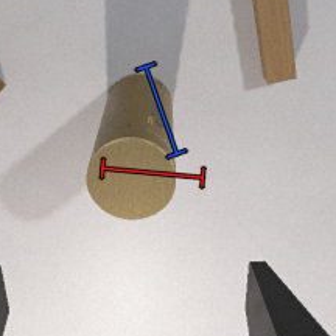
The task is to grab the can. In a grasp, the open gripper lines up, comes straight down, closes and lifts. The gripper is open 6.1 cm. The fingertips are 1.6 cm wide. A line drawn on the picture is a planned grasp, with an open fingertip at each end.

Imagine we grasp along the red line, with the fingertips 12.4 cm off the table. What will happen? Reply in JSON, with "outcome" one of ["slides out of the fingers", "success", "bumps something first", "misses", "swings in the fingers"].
{"outcome": "bumps something first"}
